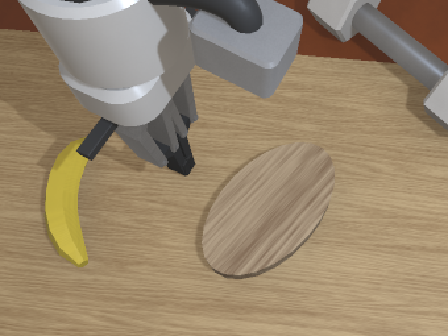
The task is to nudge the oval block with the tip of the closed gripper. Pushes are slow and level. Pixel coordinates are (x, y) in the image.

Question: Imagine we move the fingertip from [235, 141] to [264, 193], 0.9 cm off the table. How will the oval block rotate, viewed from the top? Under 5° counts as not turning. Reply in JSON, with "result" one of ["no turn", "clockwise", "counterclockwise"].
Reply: {"result": "no turn"}
